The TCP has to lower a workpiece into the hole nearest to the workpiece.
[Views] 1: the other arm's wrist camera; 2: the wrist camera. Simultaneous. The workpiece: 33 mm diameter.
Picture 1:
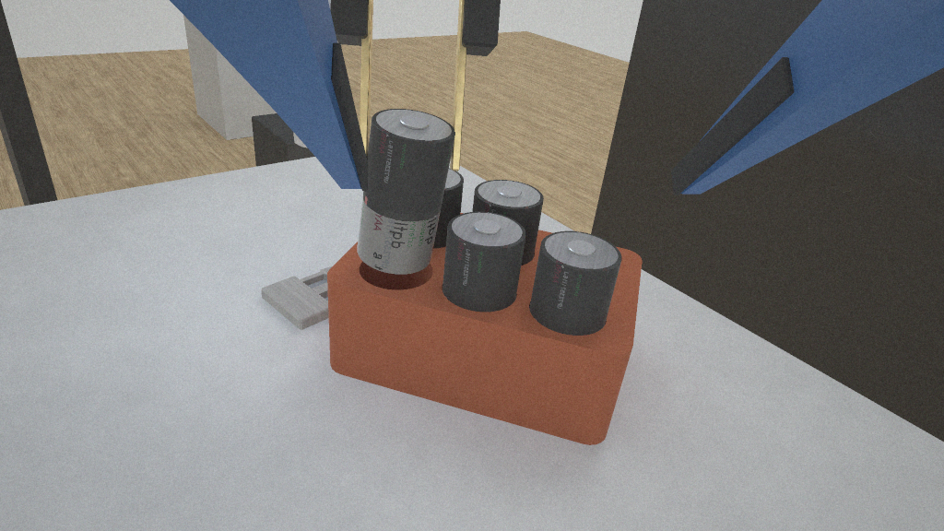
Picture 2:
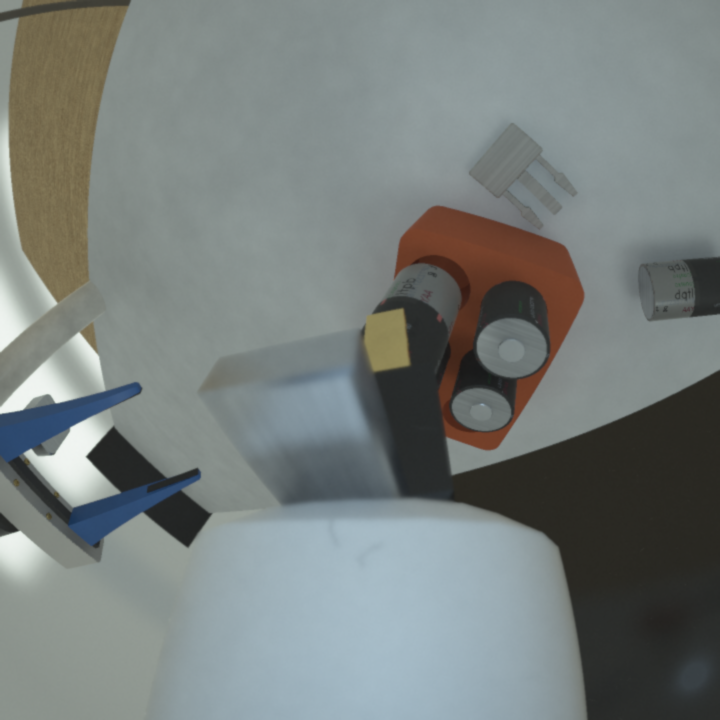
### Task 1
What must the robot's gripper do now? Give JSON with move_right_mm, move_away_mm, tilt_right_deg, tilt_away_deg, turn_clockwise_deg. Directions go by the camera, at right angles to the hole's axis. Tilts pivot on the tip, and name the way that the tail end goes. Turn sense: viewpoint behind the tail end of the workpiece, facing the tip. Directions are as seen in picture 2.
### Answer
{"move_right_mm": 2.5, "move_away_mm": -0.4, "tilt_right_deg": -1, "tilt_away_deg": -6, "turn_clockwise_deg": 0}
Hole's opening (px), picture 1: [396, 269]
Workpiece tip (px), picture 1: [394, 253]
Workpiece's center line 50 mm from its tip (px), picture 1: [410, 150]
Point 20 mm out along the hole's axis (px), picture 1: [397, 231]
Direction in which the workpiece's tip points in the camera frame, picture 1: [-0.20, 0.82, 0.54]
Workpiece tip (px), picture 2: [427, 294]
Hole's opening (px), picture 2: [436, 287]
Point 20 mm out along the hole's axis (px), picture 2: [427, 306]
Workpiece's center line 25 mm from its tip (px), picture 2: [410, 327]
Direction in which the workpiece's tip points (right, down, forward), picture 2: [0.41, -0.68, 0.61]
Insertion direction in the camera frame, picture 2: [0.39, -0.61, 0.69]
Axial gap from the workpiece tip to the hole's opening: 10.0 mm
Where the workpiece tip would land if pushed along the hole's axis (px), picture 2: [431, 285]
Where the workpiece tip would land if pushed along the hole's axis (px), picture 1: [393, 272]
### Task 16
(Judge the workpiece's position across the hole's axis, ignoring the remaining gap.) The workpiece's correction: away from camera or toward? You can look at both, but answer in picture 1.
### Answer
Away from the camera.
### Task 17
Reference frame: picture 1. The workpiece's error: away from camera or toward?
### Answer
Toward the camera.
